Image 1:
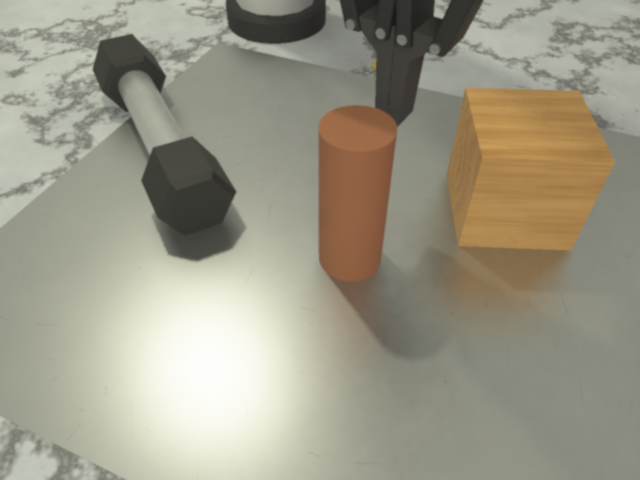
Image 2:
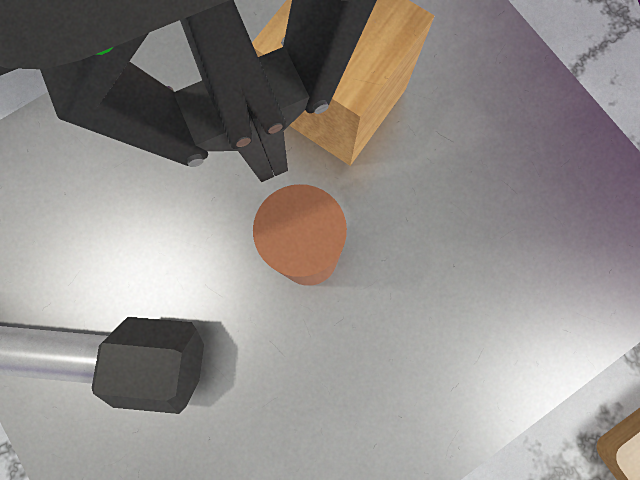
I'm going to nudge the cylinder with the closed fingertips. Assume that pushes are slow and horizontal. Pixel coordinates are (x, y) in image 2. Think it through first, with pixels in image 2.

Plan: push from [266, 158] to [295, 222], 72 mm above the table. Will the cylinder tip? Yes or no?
Center of mass: [305, 246]
The push is 72 mm up, and the edge of the base is 17 mm past the center of mass.
Tipping takes table friction over about 0.2, and most tables have more.
Answer: Yes
